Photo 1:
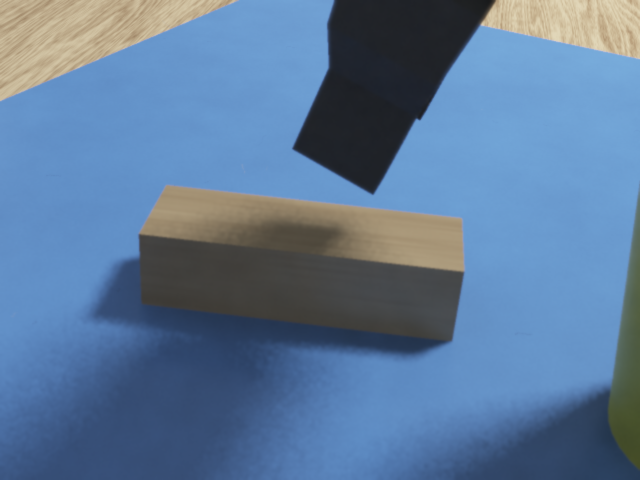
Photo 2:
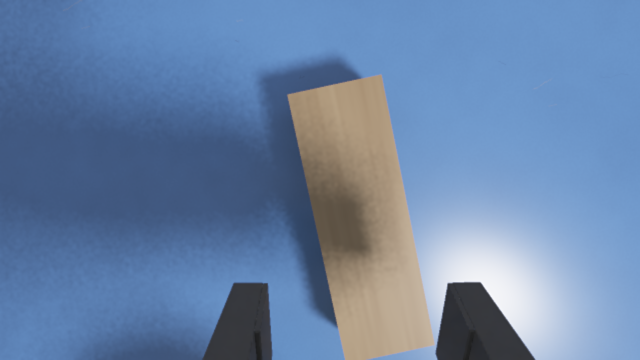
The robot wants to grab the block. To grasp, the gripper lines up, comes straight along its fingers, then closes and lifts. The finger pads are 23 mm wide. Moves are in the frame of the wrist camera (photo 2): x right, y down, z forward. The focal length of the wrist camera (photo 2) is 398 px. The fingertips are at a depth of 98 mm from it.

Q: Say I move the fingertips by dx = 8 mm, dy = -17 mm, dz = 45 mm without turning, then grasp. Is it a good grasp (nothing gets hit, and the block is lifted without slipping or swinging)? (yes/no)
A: yes

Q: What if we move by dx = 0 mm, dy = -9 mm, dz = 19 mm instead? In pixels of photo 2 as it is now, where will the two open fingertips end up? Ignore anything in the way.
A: (279, 265) and (422, 264)
